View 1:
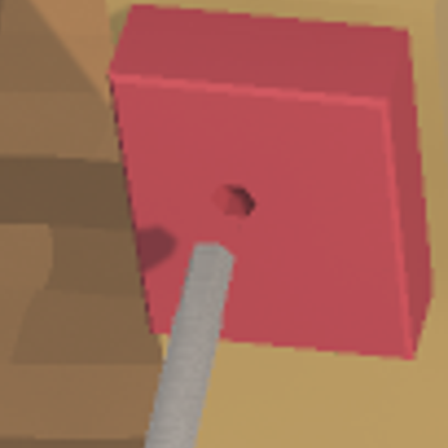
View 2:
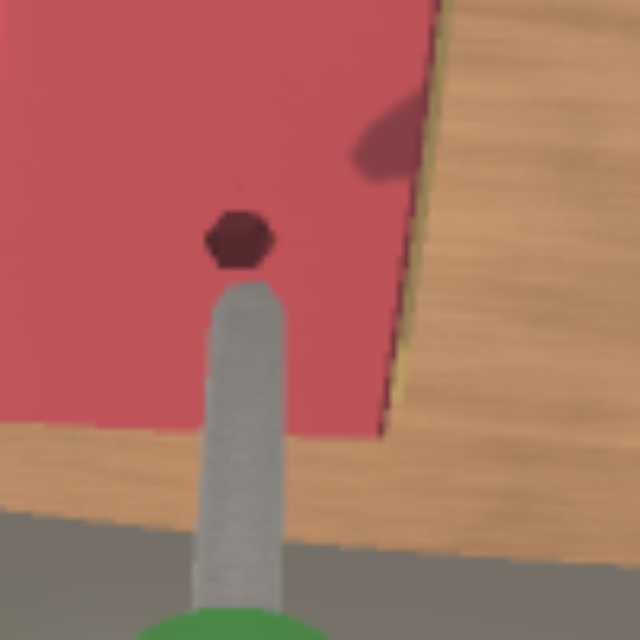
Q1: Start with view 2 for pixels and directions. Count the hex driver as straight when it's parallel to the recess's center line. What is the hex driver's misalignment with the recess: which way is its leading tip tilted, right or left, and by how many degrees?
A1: Right, 4.1 degrees
